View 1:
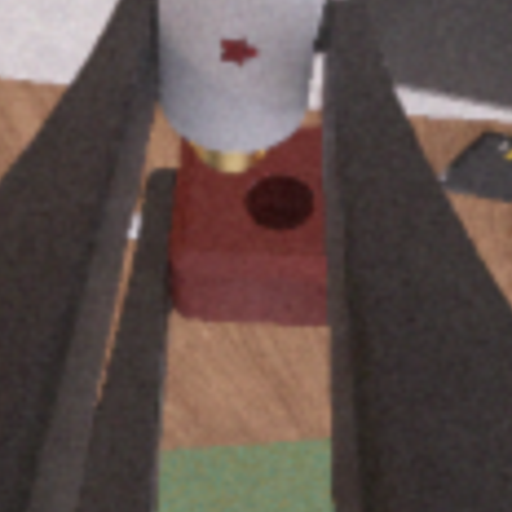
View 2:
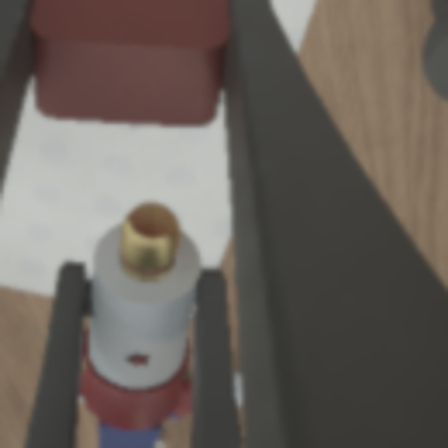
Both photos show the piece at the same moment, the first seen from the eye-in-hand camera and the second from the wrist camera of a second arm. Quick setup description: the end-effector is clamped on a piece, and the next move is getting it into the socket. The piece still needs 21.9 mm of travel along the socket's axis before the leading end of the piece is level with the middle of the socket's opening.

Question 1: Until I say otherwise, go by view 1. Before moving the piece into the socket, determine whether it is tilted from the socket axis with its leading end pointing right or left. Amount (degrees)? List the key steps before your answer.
Leading end at (229, 147)
20 mm back along its center line: (238, 36)
If it were straight, that would be at (233, 38)
The difference has a component of 4.5 px right
At about 9.54 px/mm, that's 4.5 / 9.54 = 0.5 mm
Its rear end leans asin(0.5 / 20) = 1° that way, so its leading end points left
=> Left, 1°
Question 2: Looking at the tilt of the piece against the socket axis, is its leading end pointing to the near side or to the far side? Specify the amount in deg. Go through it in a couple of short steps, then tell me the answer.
Leading end at (229, 147)
20 mm back along its center line: (238, 36)
If it were straight, that would be at (233, 38)
The difference has a component of 2.1 px to the far side
At about 7.23 px/mm, that's 2.1 / 7.23 = 0.3 mm
Its rear end leans asin(0.3 / 20) = 1° that way, so its leading end points to the near side
=> Near side, 1°
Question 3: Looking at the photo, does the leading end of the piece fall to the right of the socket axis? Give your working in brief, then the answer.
Leading end at (229, 147), socket at (279, 201)
Gap along the axis ≈ 21.9 mm
Pushed straight in, it lands at (225, 242)
Its miss has a component of 50.8 px left
Scale that way ≈ 7.57 px/mm
Offset = 50.8 / 7.57 = 6.7 mm
=> No
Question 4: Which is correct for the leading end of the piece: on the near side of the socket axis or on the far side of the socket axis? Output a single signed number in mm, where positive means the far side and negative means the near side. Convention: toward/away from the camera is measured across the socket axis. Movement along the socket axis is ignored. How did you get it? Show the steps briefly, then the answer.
View 1: leading end at (229, 147), socket at (279, 201)
View 2: leading end at (152, 219), socket at (112, 78)
Let g be the gap along the axis, d the offset away from view 1's camera, and s the offset to the right in view 1
s ≈ -6.7 mm
In view 1 it looks 5.7 mm out along the axis: 0.54 g + 0.84 d + 0.03 s = 5.7
In view 2 it looks 21.0 mm out along the axis: 0.73 g - 0.69 d - 0.02 s = 21.0
Solving: g = 21.9 mm, d = -7.1 mm
=> -7.1
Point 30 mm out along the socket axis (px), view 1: (292, 61)
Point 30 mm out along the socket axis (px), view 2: (107, 213)
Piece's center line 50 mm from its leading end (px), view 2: (132, 375)
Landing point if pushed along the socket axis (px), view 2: (160, 118)
